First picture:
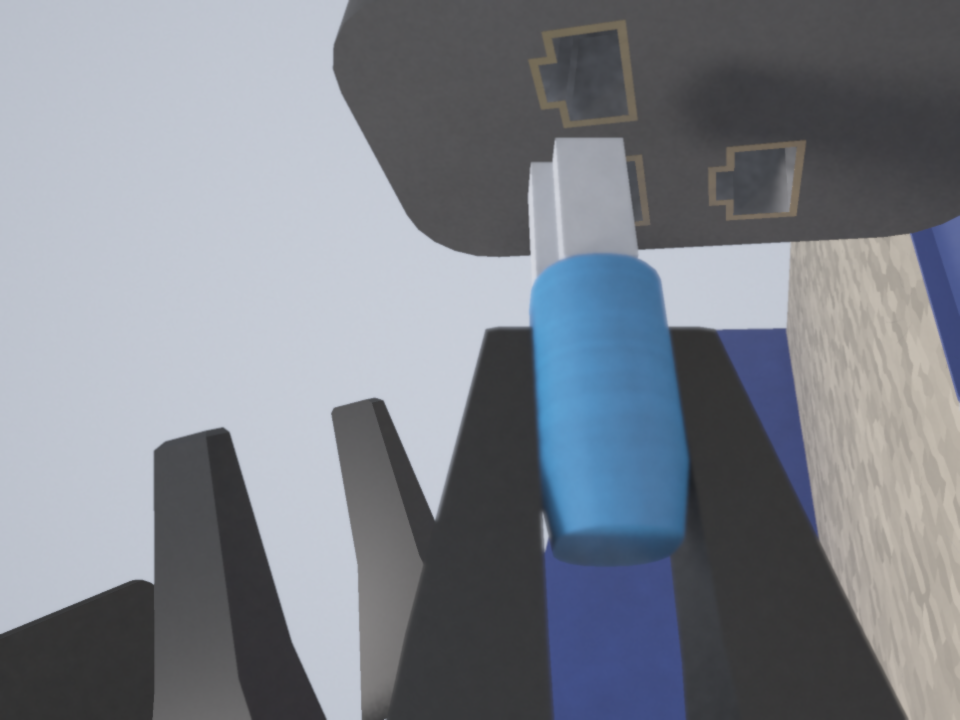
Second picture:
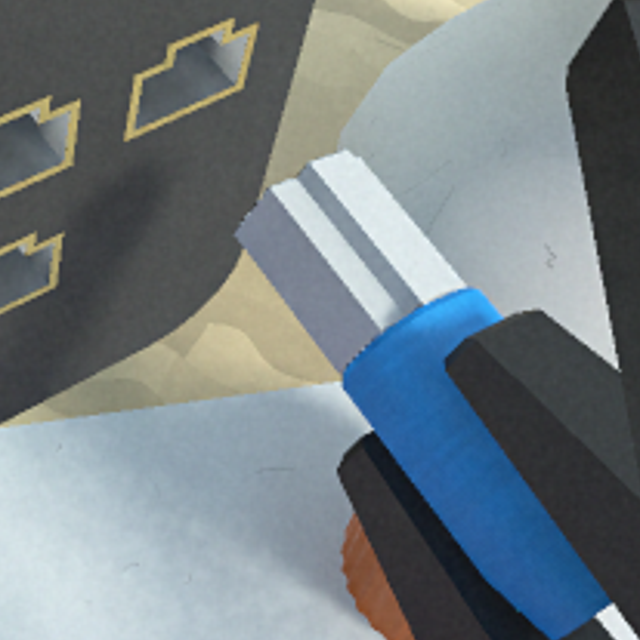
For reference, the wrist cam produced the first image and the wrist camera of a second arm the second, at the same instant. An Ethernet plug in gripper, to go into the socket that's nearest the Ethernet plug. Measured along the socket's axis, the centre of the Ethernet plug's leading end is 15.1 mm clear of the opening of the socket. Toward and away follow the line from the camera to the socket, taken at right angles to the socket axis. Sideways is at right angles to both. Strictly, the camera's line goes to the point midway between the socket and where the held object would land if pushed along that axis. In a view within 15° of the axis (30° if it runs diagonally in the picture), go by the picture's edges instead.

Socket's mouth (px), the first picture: (592, 78)
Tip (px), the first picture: (581, 178)
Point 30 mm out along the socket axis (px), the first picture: (570, 296)
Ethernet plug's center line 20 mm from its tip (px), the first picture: (596, 340)
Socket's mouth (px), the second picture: (191, 82)
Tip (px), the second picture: (295, 193)
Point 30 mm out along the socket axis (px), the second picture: (413, 319)
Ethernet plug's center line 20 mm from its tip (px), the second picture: (446, 384)
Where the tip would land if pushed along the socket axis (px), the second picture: (191, 81)
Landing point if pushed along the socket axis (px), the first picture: (592, 77)
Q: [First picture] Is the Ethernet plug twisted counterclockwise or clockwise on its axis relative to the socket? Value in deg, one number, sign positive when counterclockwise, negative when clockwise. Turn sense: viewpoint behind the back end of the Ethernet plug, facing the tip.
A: -16
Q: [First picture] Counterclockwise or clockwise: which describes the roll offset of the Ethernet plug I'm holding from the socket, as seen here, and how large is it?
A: Clockwise, 16°.
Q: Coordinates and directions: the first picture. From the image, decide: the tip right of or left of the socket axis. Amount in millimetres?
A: 0 mm
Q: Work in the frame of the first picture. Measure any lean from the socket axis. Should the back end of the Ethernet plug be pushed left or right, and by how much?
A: Left, 8°
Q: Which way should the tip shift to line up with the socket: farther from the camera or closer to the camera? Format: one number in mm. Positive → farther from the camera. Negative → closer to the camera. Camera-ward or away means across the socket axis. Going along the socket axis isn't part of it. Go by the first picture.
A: 0
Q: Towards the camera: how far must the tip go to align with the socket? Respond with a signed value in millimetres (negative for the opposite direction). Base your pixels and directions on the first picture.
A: 0
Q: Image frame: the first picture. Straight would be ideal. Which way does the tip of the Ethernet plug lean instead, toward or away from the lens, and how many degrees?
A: Away from the lens, 2°
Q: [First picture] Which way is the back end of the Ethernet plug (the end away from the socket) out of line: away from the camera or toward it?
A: Toward it
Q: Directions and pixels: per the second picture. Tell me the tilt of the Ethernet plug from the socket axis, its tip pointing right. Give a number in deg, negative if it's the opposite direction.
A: 5
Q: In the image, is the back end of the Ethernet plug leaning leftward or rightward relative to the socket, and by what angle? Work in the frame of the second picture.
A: Leftward, 5°
